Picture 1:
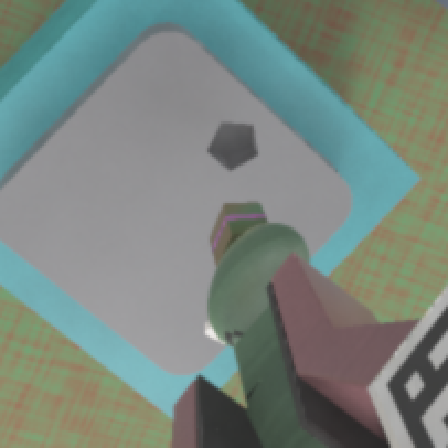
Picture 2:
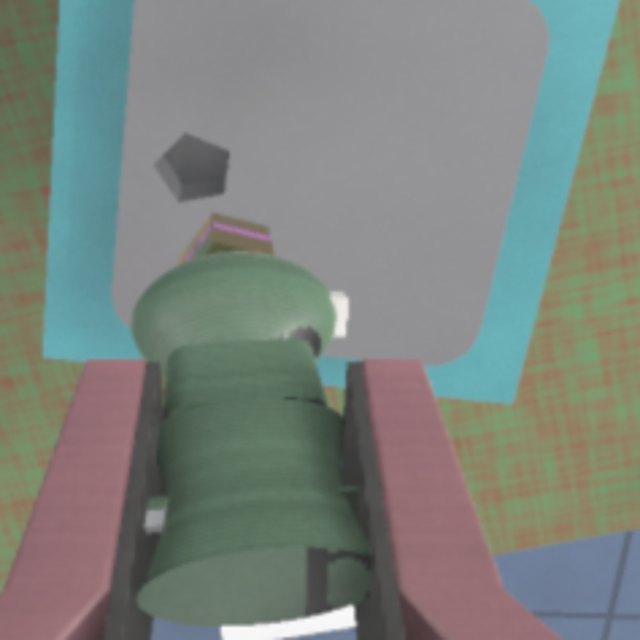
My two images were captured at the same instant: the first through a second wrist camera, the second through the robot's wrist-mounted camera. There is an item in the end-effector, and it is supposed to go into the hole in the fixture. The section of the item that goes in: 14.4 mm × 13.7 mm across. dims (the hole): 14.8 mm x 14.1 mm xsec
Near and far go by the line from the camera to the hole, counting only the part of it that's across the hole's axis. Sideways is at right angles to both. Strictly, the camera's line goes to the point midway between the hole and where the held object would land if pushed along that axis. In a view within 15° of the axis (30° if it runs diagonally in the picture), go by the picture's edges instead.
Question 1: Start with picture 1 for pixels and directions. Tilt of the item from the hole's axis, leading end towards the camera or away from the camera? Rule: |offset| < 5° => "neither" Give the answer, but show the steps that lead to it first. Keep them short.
If it were straight, the item would be seen about 36° from end-on
It's seen about 43° from end-on
Its tail end leans 43 - 36 = 7° away from the camera, so its leading end points towards the camera
Final answer: Towards
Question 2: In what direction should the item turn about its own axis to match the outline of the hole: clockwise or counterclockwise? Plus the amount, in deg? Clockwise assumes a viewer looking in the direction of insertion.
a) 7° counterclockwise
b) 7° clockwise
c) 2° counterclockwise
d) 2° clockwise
b
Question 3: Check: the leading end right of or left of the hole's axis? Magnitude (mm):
Left, 6.2 mm
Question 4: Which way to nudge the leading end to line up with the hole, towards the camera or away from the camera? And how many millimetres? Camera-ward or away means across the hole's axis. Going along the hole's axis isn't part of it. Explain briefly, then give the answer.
Picture 1: leading end at x=238, y=223, hole at x=233, y=145
Picture 2: leading end at x=227, y=250, hole at x=194, y=169
Let g be the gap along the axis, d the offset away from picture 1's camera, and s the offset to the right in picture 1
s ≈ -6.2 mm
In picture 1 it looks 15.8 mm out along the axis: 0.49 g + 0.87 d + 0.03 s = 15.8
In picture 2 it looks 11.3 mm out along the axis: 0.48 g - 0.82 d - 0.32 s = 11.3
Solving: g = 25.9 mm, d = 3.8 mm
Final answer: Towards, 3.8 mm
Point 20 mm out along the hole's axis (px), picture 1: x=251, y=185
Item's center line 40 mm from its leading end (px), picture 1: x=293, y=397
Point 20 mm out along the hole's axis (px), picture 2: x=184, y=229
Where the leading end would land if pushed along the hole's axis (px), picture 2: x=232, y=169
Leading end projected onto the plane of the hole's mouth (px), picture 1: x=218, y=165
